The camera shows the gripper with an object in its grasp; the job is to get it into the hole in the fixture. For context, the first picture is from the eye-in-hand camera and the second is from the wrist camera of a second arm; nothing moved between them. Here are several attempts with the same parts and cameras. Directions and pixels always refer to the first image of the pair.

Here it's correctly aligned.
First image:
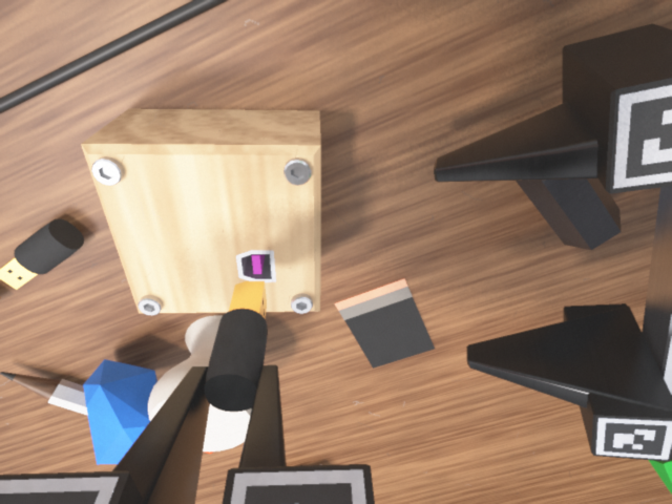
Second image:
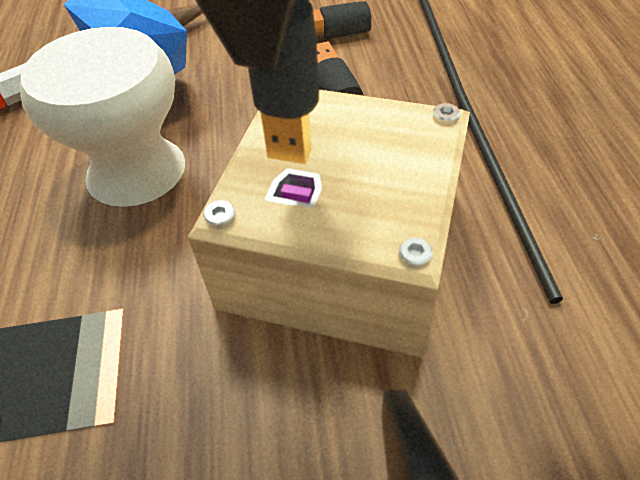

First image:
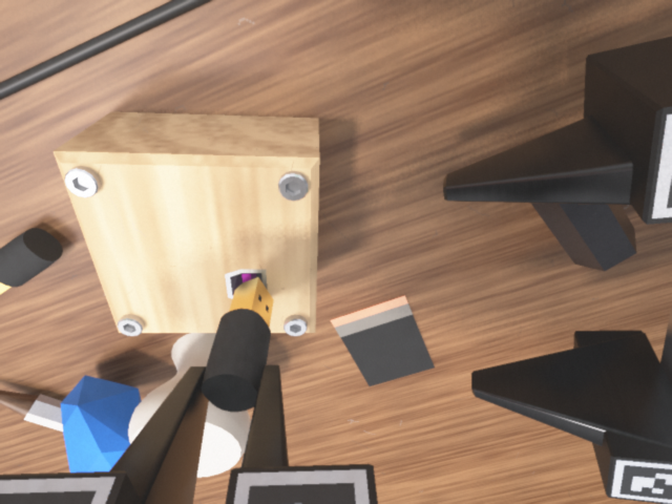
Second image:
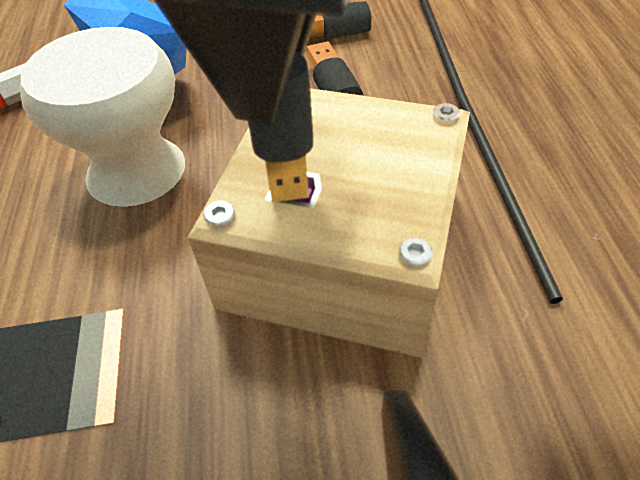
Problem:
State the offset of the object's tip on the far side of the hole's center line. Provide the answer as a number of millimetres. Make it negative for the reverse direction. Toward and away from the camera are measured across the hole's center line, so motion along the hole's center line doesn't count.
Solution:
+1
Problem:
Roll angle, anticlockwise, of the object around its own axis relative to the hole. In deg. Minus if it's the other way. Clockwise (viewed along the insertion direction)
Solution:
+25
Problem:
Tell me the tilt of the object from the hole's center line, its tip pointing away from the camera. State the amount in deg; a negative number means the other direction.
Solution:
0

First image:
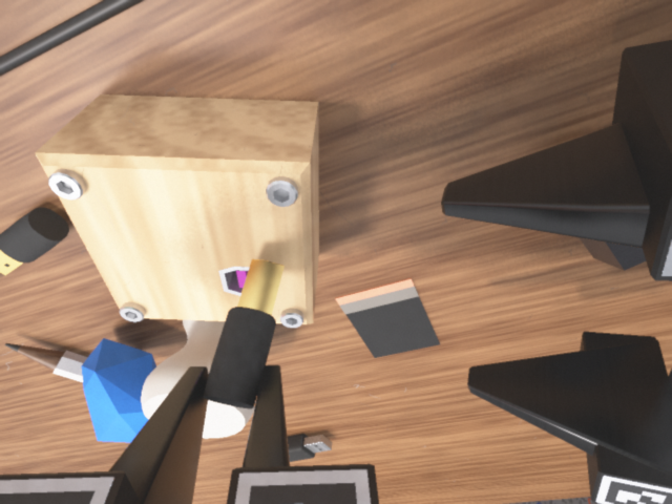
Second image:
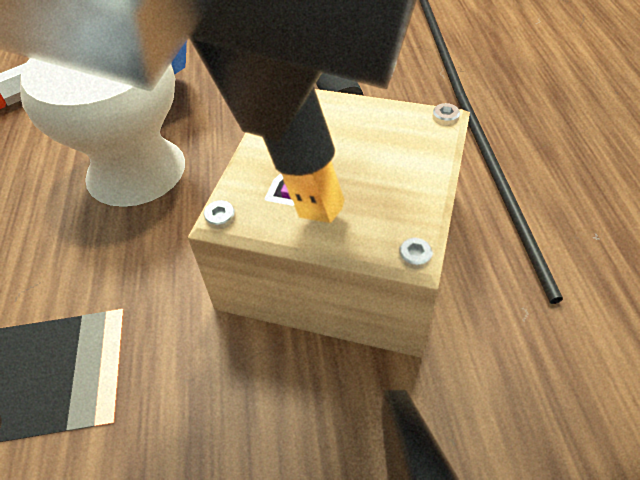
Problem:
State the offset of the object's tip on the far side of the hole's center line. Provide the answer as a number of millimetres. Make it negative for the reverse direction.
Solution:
-10
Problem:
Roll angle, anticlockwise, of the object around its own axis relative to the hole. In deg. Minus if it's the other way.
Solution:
-16
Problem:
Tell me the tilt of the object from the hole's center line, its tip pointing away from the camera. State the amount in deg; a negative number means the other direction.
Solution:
-20

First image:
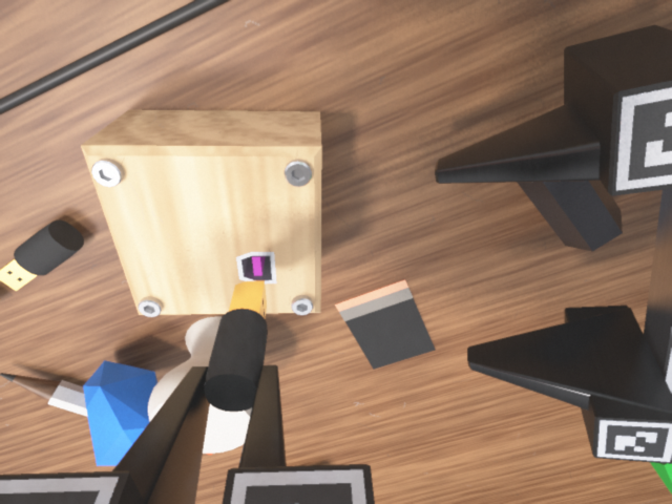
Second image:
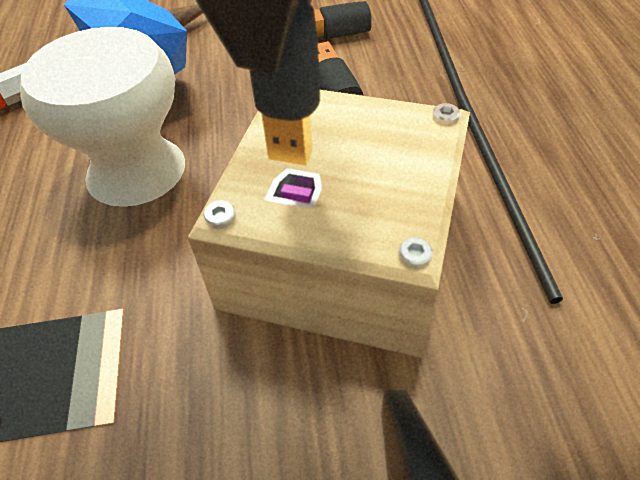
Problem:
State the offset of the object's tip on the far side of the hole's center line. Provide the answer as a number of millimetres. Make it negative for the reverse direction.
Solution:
0
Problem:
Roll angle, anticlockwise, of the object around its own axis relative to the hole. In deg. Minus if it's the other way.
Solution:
0
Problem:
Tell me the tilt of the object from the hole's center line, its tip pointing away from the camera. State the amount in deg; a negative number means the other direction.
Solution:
0
